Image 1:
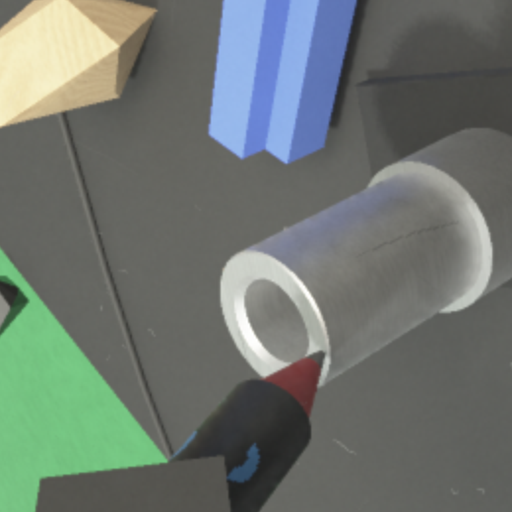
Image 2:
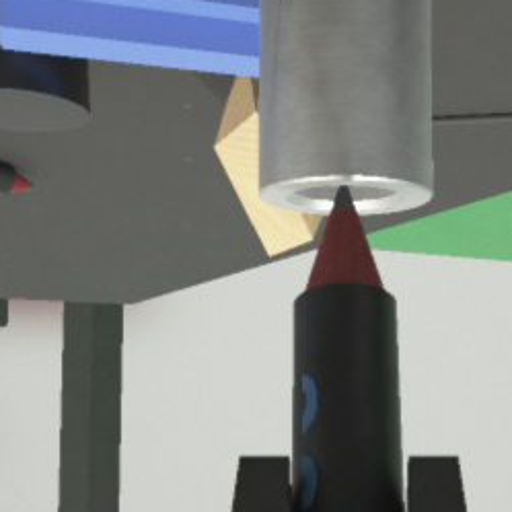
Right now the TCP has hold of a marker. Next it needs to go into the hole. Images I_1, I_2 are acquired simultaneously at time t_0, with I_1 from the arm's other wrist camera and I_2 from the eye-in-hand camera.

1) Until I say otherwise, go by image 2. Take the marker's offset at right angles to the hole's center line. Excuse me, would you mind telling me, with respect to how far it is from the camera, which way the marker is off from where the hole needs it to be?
Too near the camera
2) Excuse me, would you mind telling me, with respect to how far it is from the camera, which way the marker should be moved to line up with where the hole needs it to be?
Farther from the camera
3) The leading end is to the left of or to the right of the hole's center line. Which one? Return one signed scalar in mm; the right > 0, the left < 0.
-0.3
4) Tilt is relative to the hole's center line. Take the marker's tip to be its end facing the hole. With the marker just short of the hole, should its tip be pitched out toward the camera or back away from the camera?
Out toward the camera
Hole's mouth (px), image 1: (270, 324)
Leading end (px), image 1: (321, 353)
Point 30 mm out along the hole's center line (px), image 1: (131, 402)
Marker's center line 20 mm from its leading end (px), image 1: (263, 425)
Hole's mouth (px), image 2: (345, 198)
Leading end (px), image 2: (343, 187)
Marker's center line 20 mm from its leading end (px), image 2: (345, 317)
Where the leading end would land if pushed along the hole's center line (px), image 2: (343, 179)
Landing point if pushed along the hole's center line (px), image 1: (326, 350)
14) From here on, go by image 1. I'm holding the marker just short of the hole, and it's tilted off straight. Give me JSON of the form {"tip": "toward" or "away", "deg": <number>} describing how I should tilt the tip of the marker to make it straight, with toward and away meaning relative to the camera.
{"tip": "toward", "deg": 14}
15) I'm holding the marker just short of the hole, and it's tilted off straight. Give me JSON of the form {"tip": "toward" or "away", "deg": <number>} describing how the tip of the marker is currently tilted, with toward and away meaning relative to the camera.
{"tip": "away", "deg": 14}
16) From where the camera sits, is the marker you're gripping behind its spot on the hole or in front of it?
In front
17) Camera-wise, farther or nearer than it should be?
Nearer
